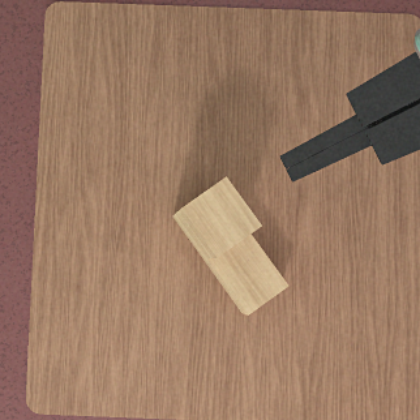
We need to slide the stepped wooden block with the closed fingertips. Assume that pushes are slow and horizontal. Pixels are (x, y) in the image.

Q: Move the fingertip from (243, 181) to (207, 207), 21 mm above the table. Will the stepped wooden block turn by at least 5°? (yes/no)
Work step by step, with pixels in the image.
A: In the image, it goes mostly left.
The center of mass is at (223, 236).
The push's line passes above the center of mass.
Pushing left, above the center of mass, turns it counterclockwise.
Answer: yes
